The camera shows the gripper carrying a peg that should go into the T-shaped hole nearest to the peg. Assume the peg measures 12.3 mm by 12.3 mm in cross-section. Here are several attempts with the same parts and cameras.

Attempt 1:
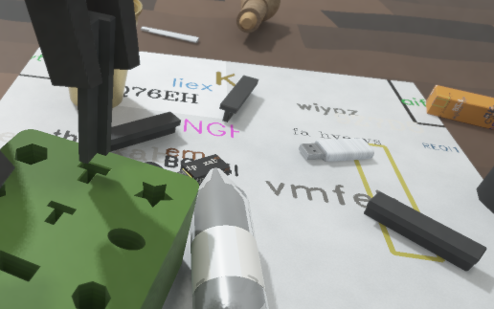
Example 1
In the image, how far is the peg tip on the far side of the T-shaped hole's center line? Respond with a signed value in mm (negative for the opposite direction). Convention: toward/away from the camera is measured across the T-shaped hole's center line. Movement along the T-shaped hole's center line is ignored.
0.2
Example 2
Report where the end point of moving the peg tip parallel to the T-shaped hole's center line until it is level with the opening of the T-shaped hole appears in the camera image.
(90, 172)
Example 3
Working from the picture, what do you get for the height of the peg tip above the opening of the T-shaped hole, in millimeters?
8.8

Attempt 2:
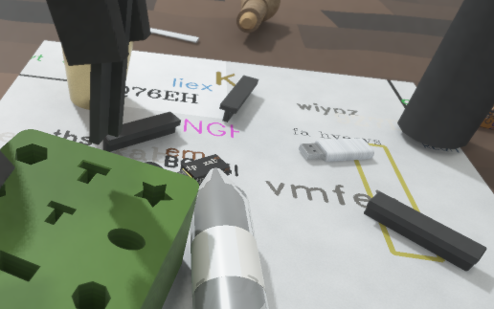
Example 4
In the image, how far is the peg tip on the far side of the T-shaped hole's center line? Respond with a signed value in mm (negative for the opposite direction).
-1.0
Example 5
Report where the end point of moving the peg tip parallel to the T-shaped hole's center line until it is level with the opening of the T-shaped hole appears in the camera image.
(100, 174)
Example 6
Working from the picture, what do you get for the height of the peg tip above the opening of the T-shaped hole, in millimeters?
18.9

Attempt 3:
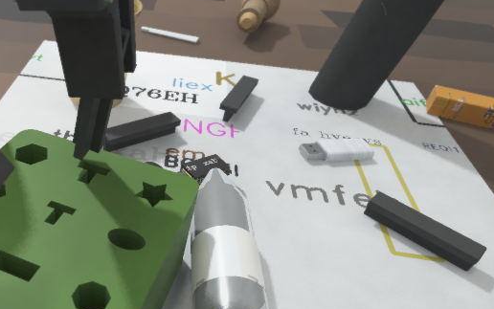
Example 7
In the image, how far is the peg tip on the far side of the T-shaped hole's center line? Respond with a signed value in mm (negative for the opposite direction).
8.2
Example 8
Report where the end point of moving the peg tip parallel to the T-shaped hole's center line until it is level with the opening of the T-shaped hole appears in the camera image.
(83, 161)
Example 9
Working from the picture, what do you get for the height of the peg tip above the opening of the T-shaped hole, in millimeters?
5.0

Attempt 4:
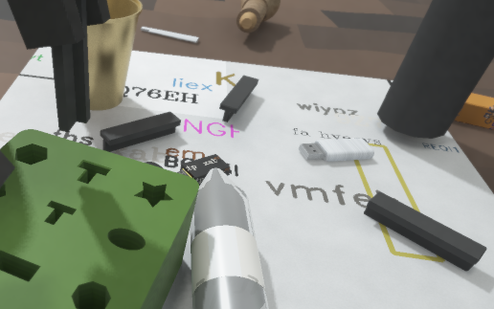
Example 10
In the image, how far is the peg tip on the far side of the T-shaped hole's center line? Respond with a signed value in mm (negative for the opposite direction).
3.8
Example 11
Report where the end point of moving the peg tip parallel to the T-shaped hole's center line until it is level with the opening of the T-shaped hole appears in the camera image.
(71, 167)
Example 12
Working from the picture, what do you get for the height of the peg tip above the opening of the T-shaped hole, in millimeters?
21.2

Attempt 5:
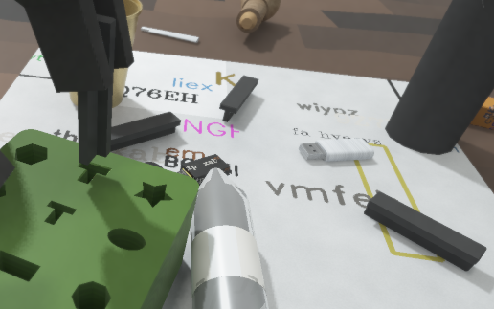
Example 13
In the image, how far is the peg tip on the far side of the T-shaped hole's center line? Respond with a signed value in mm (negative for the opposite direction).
0.0
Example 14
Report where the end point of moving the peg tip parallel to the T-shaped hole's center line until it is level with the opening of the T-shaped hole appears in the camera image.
(90, 172)
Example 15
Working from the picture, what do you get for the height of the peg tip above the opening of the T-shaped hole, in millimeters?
8.2

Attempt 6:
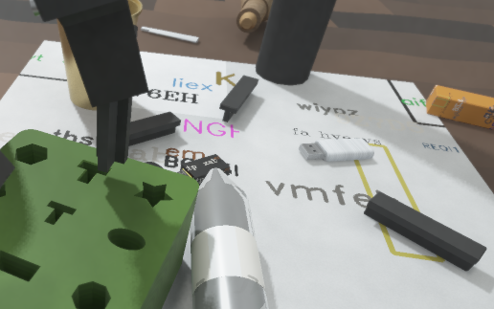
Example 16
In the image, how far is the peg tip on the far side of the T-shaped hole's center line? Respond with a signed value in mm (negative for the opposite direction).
-3.1
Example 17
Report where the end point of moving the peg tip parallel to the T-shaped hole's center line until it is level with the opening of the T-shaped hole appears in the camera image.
(107, 178)
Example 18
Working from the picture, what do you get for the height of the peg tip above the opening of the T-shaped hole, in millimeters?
7.2

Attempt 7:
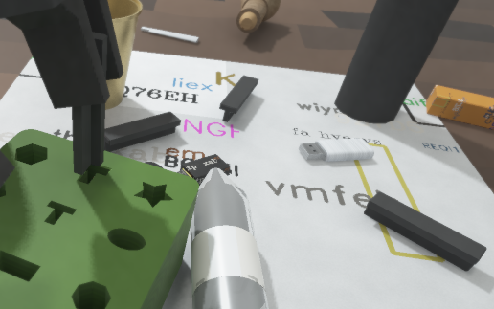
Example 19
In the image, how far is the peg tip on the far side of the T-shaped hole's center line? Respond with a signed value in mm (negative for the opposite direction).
1.6
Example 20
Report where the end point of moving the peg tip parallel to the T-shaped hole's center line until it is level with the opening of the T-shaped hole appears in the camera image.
(84, 170)
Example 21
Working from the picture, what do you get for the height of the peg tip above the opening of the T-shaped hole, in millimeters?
2.0

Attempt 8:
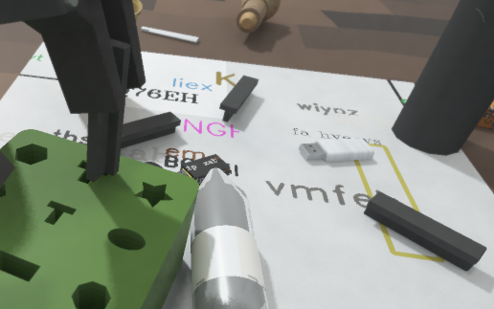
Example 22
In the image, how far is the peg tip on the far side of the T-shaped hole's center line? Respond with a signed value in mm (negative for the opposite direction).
-1.7
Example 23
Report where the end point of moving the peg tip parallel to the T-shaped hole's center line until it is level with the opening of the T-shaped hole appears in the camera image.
(98, 175)
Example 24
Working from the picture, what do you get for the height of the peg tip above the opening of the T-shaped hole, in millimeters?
0.7
